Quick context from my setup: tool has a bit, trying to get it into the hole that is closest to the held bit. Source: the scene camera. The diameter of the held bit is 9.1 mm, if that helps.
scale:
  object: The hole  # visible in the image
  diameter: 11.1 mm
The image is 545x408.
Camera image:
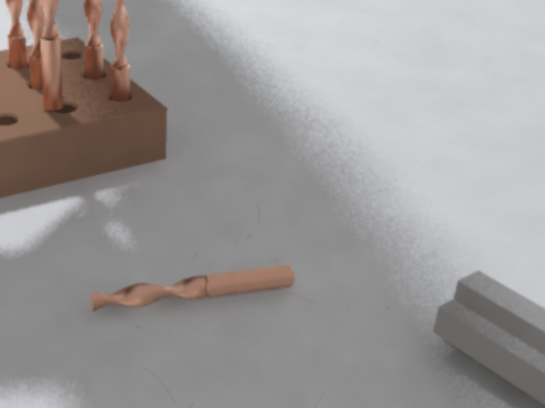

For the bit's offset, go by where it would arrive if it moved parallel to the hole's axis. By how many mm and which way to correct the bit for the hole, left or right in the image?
5.1 mm right
